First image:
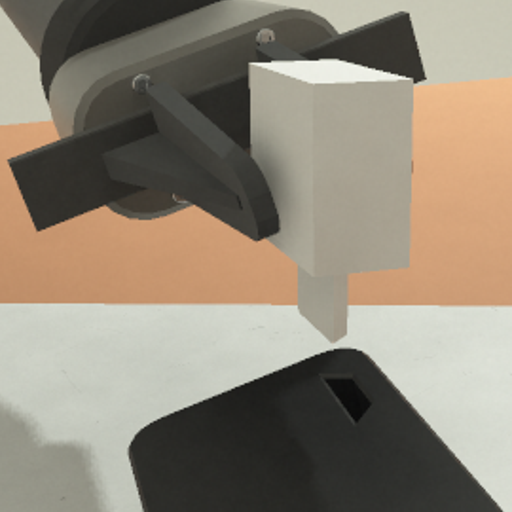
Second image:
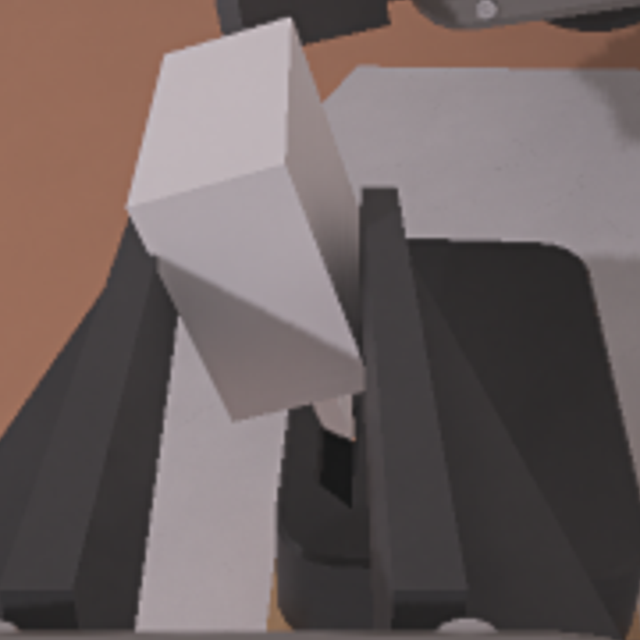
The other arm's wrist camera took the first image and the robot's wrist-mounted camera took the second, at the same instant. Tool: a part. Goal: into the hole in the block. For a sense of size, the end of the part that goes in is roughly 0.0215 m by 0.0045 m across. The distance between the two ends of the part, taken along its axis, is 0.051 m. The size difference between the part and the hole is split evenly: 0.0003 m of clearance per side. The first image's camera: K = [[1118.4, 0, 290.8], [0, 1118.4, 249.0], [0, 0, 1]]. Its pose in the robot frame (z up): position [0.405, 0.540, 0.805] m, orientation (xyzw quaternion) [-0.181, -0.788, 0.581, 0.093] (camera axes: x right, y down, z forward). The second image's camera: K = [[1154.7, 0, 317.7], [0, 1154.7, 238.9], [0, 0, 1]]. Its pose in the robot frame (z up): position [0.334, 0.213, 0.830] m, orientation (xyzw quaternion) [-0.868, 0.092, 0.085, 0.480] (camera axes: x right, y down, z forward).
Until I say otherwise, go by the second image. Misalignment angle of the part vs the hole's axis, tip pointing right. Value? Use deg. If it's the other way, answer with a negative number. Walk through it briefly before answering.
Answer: Tip at [338, 395]
50 mm back along its center line: [221, 112]
If it were straight, that would be at [341, 92]
The difference has a component of 120.8 px left
At about 7.96 px/mm, that's 120.8 / 7.96 = 15.2 mm
Its back end leans asin(15.2 / 50) = 18° that way, so its tip points right
Answer: 18
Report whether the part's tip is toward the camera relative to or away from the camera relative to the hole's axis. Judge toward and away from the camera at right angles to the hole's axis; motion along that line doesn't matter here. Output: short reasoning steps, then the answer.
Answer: The second image: tip at [338, 395], hole at [338, 449]
The first image: tip at [325, 326], hole at [349, 392]
Let g be the gap along the axis, d the offset away from the second image's camera, and s the offset to the right in the second image
s ≈ -0.1 mm
In the second image it looks 8.0 mm out along the axis: 0.72 g + 0.69 d = 8.0
In the first image it looks 14.0 mm out along the axis: 0.88 g - 0.47 d - 0.1 s = 14.0
Solving: g = 14.2 mm, d = -3.2 mm
Answer: Toward
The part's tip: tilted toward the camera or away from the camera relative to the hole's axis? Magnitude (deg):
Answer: Away, 1 deg
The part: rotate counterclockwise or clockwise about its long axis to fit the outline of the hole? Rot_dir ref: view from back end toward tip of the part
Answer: Clockwise
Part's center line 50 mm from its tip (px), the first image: [325, 78]
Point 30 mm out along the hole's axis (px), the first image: [307, 262]
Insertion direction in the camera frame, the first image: [0.29, 0.89, 0.35]
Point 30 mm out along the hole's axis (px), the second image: [340, 297]
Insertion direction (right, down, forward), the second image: [0.00, 0.83, 0.55]
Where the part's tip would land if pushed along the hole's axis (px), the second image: [337, 464]
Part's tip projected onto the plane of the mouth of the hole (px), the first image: [344, 386]
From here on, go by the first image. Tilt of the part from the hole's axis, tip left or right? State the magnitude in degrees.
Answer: Left, 17 deg
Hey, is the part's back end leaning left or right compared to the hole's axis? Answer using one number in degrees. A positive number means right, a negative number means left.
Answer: 17
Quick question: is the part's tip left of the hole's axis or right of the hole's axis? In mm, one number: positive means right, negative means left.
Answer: -0.5
